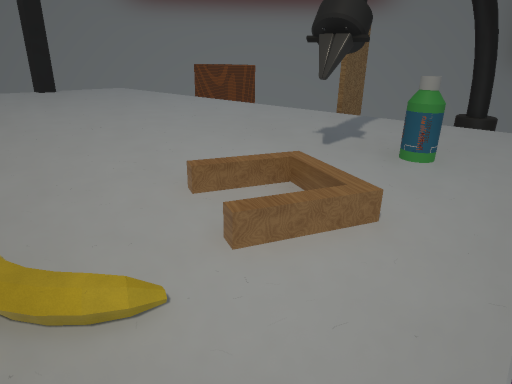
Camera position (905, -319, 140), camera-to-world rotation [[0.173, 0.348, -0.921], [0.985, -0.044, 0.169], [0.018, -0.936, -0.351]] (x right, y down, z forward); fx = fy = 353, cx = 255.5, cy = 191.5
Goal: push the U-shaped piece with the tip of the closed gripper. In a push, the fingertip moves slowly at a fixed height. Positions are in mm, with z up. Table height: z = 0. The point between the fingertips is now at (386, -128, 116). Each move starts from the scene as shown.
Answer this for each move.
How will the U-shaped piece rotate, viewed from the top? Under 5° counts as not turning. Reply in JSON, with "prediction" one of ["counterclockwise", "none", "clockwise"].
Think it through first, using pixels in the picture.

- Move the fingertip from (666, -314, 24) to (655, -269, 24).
Center of mass: (288, 186)
Path: (203, 226) to (260, 217)
Looking along the push, its line passes 76 mm right of the center of mass.
Pushing on the right turns it counterclockwise.
Answer: {"prediction": "counterclockwise"}

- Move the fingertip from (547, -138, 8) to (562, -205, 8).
Center of mass: (288, 186)
Path: (354, 184) to (302, 191)
Looking along the push, its line passes 1 mm left of the center of mass.
That leaves almost no lever to turn it.
Answer: {"prediction": "none"}

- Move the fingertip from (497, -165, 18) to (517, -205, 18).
Center of mass: (288, 186)
Path: (318, 164) to (291, 170)
Looking along the push, its line passes 37 mm right of the center of mass.
Pushing on the right turns it counterclockwise.
Answer: {"prediction": "counterclockwise"}
